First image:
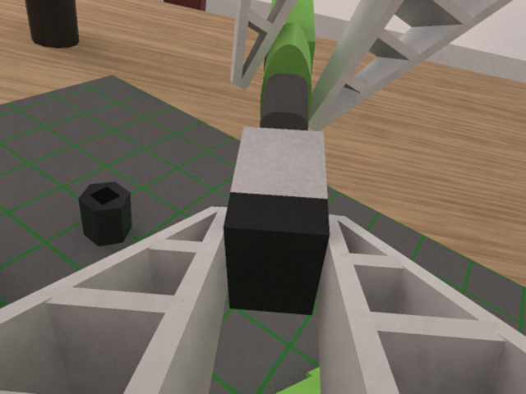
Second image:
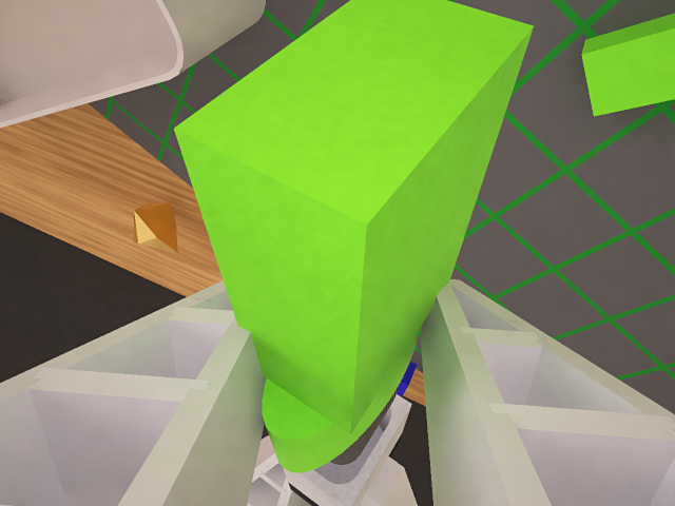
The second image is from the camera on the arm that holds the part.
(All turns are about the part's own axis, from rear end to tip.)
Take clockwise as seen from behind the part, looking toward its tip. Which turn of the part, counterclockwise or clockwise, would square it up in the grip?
counterclockwise

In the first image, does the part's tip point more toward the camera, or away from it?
toward

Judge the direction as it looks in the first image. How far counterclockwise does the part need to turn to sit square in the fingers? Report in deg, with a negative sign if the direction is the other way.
-30
